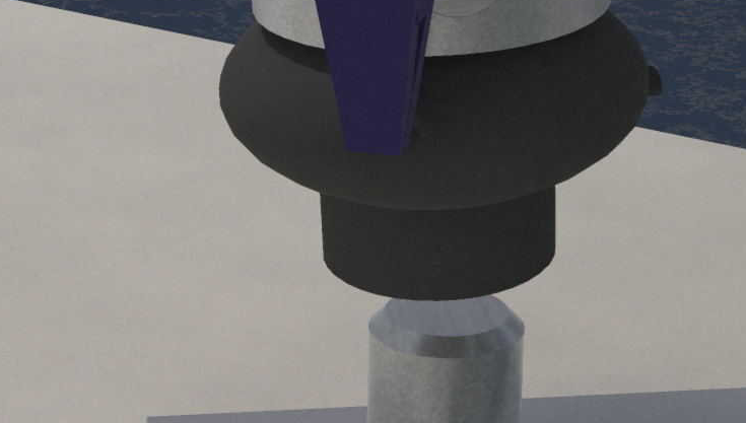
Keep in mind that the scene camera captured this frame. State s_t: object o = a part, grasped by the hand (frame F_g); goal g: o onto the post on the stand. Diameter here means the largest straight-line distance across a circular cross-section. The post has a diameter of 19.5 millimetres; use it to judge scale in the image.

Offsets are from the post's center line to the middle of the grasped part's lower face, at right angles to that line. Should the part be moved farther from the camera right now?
Yes
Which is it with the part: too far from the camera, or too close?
Too close to the camera, 23.3 mm.
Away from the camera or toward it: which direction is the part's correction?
Away from the camera.
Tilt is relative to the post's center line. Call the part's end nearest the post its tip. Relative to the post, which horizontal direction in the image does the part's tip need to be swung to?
Left
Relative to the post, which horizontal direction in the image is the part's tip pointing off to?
Right
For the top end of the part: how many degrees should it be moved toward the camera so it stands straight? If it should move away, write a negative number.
-3°
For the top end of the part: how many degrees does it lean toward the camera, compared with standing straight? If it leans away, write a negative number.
+3°
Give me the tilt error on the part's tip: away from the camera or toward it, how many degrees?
Away from the camera, 3°
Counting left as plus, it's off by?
1.0 mm
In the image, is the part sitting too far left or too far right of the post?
Left
